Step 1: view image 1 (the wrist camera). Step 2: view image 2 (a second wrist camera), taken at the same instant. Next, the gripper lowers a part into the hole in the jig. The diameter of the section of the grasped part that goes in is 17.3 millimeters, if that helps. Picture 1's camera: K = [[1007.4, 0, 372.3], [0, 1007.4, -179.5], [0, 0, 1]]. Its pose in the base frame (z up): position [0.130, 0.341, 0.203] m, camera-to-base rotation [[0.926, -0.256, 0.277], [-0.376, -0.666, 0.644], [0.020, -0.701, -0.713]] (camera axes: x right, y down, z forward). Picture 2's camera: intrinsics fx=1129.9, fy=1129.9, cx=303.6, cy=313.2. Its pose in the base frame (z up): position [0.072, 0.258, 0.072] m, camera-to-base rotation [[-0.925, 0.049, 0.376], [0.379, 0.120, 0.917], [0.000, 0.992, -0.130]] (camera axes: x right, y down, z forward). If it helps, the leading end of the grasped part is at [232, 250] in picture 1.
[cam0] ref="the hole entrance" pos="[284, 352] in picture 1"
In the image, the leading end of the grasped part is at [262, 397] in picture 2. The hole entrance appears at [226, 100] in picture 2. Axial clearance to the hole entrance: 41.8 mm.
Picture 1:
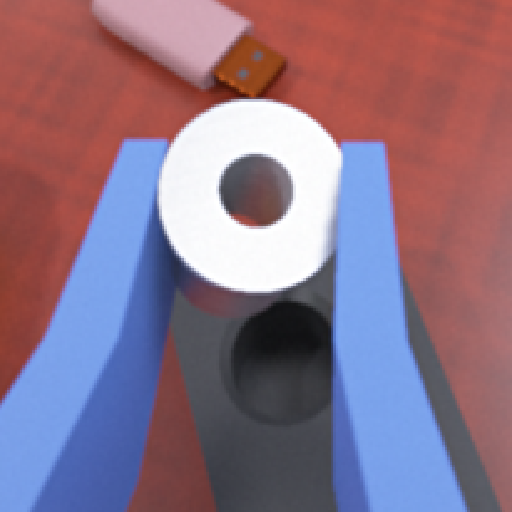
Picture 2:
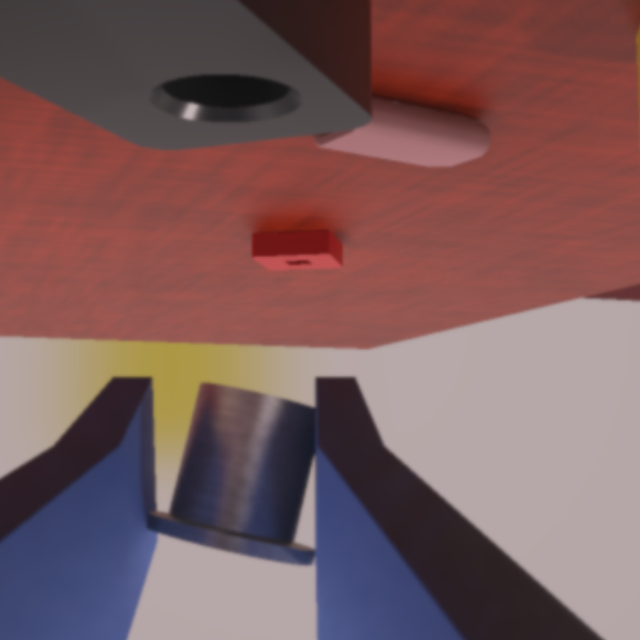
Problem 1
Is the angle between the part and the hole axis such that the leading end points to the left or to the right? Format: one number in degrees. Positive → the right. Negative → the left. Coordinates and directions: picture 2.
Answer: 13
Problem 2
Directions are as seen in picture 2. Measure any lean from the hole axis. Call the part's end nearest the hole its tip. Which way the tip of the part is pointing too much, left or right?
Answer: It points too much to the right.
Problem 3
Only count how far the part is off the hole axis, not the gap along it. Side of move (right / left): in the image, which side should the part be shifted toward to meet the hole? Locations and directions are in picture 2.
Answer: Left
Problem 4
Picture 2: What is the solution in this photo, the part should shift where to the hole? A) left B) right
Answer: A
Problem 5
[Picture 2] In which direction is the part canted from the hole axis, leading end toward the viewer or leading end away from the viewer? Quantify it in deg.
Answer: 0°
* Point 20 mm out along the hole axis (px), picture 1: [278, 310]
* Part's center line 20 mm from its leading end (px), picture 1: [256, 190]
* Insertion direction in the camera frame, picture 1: [-0.02, 0.70, 0.71]
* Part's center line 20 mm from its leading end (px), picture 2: [227, 543]
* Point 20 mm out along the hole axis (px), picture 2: [224, 239]
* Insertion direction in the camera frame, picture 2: [0.00, -0.99, 0.13]
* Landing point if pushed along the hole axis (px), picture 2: [263, 100]
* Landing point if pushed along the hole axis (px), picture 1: [252, 350]
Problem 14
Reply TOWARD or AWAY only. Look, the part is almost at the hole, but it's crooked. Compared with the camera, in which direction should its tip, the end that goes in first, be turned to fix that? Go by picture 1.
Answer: TOWARD
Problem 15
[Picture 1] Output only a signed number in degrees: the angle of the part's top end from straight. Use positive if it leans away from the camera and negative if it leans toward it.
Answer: -4
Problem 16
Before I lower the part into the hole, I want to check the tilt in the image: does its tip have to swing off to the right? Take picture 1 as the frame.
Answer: Yes
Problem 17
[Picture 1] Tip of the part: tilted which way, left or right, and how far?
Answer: 12° to the left
